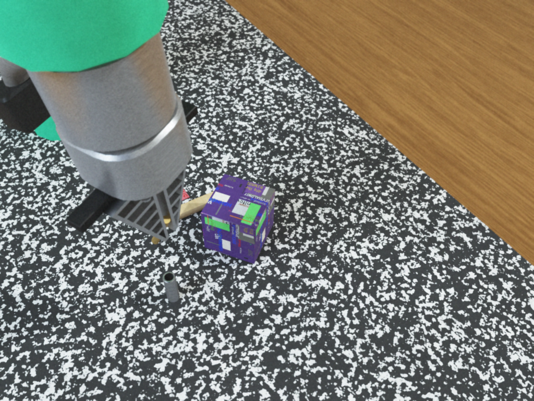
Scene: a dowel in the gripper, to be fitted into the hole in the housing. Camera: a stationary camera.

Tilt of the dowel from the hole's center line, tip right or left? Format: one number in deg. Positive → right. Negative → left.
-14
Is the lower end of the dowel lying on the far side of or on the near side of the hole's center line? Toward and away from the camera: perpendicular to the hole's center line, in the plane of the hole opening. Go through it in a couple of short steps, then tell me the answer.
Tip at (155, 240), hole at (168, 276)
Gap along the axis ≈ 40.1 mm
Pushed straight in, it lands at (163, 273)
Its miss has a component of 4.7 px to the far side
Scale that way ≈ 1.17 px/mm
Offset = 4.7 / 1.17 = 4.0 mm
Final answer: far side
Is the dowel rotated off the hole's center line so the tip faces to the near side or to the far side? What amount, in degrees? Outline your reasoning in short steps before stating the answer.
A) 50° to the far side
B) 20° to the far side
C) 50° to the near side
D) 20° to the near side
Tip at (155, 240)
30 mm back along its center line: (163, 224)
If it were straight, that would be at (148, 211)
The difference has a component of 12.8 px to the near side
At about 1.26 px/mm, that's 12.8 / 1.26 = 10.2 mm
Its top leans asin(10.2 / 30) = 20° that way, so its tip points to the far side
Final answer: B
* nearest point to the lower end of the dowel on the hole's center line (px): (161, 244)
